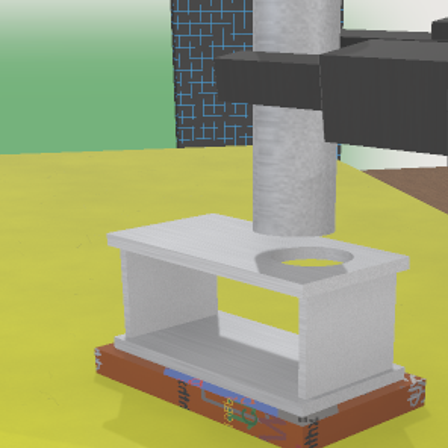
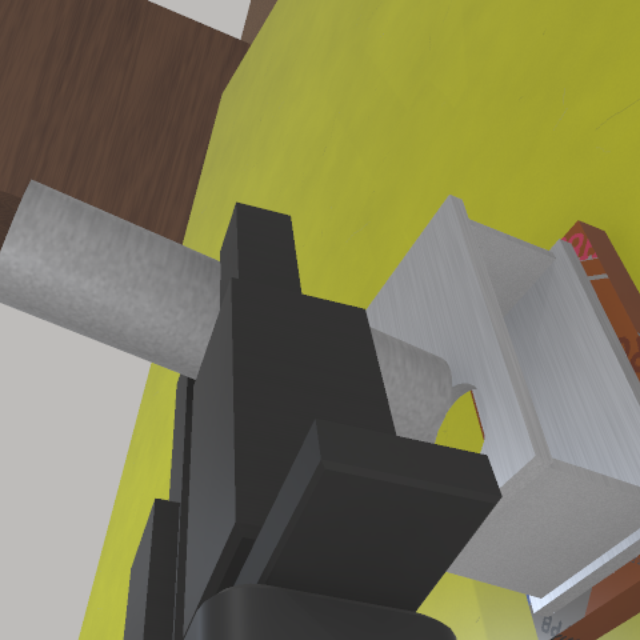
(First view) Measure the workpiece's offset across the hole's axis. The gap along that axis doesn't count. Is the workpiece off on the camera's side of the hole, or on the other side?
the other side
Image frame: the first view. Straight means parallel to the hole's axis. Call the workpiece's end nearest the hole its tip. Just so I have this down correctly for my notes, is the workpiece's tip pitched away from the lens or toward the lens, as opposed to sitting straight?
Toward
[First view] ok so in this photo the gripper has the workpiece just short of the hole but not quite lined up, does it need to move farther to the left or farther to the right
farther to the right
